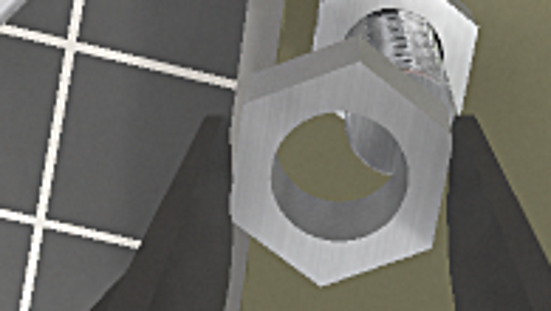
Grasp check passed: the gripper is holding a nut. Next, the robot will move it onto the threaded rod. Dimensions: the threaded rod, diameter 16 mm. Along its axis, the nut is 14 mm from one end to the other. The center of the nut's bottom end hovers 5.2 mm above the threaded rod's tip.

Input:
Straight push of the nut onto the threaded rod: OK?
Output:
No. Shift the nut 8.5 mm to the right. Then guide it straight on.
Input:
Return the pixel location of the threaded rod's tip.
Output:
[402, 124]
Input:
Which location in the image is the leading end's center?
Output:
[339, 142]
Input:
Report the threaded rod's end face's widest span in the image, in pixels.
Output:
106
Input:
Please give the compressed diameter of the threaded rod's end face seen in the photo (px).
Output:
101
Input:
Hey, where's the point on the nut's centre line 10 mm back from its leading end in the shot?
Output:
[339, 168]
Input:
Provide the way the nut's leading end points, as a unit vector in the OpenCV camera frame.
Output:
[0.00, -0.36, 0.93]
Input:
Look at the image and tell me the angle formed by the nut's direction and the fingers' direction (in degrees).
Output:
0
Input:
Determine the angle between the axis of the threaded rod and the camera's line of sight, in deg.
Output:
18
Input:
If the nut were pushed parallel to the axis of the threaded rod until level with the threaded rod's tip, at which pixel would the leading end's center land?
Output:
[339, 130]
